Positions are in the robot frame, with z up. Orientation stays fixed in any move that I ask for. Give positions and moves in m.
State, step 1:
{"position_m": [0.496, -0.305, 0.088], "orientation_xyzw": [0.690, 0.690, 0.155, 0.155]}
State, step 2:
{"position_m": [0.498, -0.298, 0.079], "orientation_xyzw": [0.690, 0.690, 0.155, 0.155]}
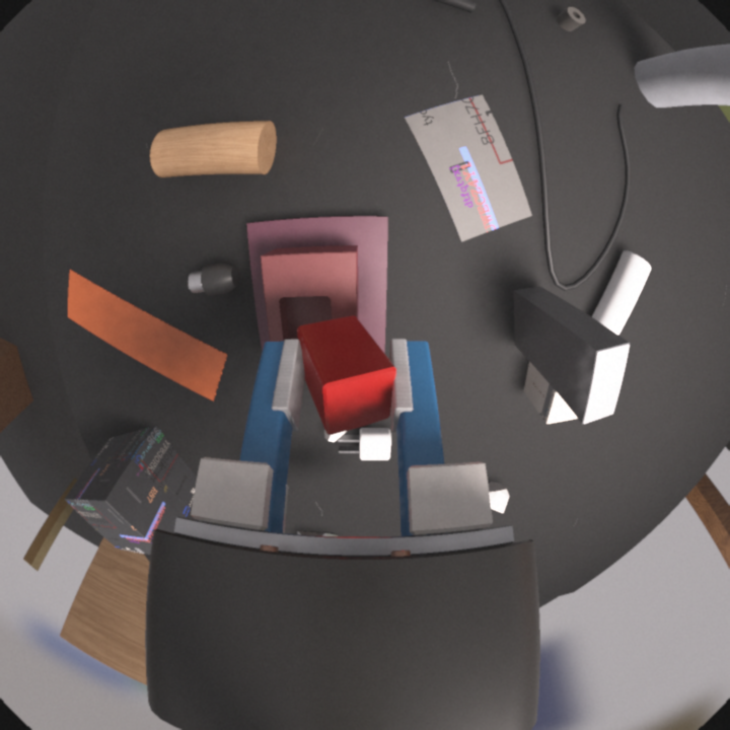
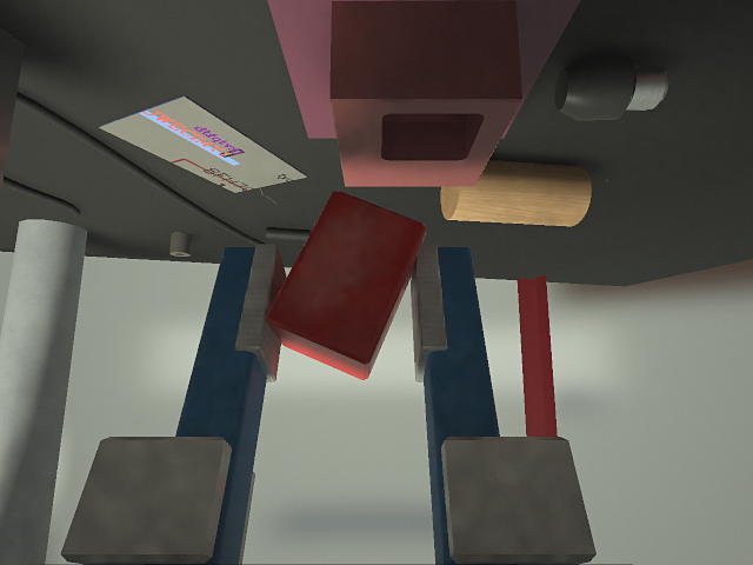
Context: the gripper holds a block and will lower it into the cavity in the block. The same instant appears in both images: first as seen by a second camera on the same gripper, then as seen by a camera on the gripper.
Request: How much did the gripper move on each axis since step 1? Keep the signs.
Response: [0.002, 0.007, -0.009]
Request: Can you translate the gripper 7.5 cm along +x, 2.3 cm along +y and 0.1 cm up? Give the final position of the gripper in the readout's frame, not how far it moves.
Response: [0.573, -0.275, 0.080]
